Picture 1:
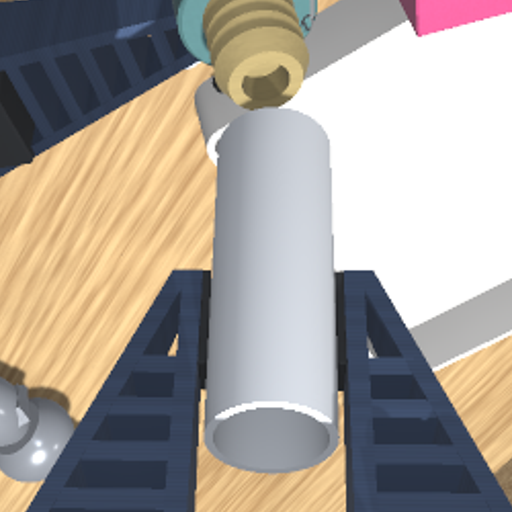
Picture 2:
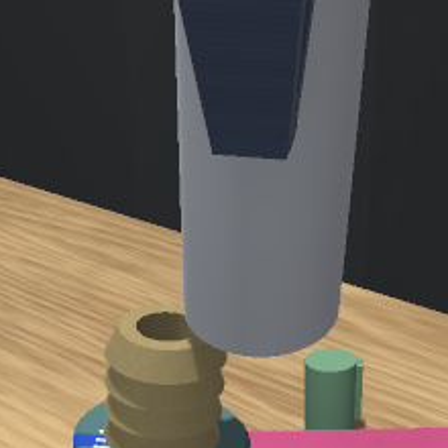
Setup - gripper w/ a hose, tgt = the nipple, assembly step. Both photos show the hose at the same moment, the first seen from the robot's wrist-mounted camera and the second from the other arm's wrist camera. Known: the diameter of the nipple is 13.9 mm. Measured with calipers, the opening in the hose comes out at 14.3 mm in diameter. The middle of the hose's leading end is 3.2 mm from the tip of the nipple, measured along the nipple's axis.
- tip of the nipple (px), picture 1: [266, 82]
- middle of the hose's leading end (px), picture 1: [274, 149]
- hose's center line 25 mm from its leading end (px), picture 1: [272, 279]
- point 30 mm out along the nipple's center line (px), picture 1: [309, 243]
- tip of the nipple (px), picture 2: [166, 326]
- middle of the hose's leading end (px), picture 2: [260, 309]
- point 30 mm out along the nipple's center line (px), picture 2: [180, 34]
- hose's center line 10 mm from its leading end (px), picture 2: [263, 227]
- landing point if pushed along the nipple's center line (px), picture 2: [258, 336]
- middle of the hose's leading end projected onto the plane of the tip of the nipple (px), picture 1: [270, 133]
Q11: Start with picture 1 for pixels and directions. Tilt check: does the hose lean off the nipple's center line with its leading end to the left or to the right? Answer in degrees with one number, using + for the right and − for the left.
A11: 11
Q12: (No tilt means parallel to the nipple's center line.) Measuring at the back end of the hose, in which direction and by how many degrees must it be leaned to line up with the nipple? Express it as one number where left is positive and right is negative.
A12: -11°
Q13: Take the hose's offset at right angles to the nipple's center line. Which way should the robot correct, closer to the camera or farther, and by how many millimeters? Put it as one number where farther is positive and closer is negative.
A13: -10.1 mm
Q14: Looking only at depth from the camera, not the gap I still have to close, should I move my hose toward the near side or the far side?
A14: Toward the near side.
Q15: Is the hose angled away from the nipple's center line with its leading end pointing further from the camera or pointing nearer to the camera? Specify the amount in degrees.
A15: 4° further
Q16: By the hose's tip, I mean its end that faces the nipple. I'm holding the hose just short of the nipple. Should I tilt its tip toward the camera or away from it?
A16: Toward the camera.
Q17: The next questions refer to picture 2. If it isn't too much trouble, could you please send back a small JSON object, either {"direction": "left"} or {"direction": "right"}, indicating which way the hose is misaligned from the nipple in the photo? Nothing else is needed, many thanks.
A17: {"direction": "right"}
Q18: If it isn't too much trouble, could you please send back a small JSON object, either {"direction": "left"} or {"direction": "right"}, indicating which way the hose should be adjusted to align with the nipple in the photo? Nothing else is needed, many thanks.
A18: {"direction": "left"}
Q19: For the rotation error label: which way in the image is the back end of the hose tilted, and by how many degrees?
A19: Left, 4°
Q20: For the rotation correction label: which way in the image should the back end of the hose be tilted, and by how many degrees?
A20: Right, 4°
